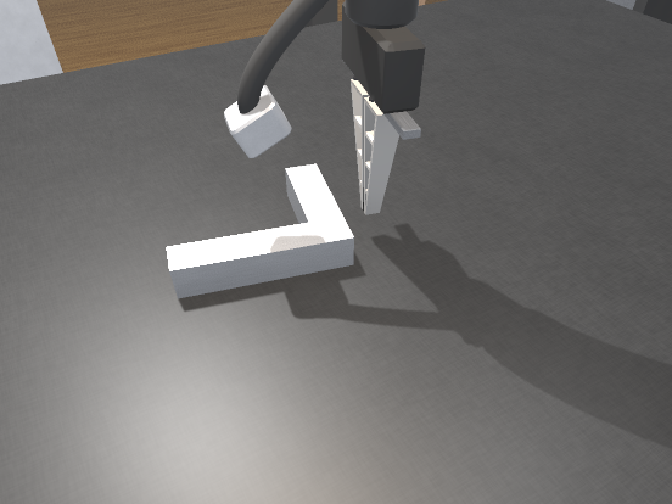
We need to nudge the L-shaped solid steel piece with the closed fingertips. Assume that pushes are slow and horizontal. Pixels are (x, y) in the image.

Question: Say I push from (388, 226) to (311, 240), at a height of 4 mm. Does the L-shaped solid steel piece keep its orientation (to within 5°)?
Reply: Yes.

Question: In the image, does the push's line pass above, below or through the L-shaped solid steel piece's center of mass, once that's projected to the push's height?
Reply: Through it

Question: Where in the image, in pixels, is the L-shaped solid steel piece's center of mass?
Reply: (283, 235)

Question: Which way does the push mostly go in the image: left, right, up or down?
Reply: left
